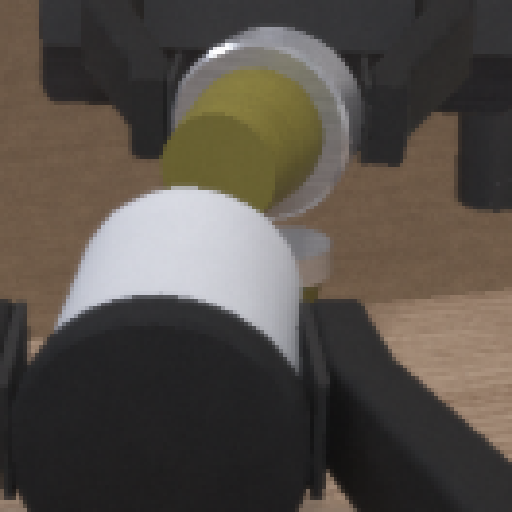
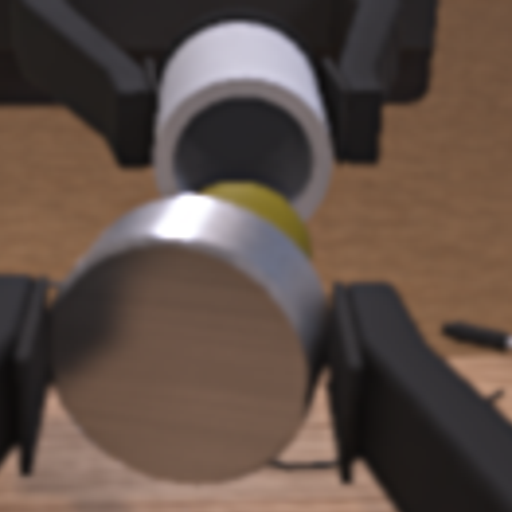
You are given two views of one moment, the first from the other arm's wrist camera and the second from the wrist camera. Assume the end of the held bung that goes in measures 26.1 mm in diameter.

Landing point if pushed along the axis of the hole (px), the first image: (198, 276)
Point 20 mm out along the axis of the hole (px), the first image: (198, 243)

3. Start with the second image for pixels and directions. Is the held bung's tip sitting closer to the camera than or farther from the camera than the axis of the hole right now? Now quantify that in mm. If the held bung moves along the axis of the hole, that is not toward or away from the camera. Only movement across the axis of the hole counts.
Closer, 2.9 mm

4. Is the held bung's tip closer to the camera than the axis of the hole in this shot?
Yes
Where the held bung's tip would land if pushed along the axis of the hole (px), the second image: (236, 149)
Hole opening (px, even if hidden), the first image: (189, 293)
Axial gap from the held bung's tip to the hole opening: 47.6 mm
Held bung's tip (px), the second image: (242, 248)
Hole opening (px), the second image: (242, 163)

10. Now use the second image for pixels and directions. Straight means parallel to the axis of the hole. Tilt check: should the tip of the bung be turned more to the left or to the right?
left
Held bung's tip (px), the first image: (217, 172)
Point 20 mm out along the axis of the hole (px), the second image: (245, 201)
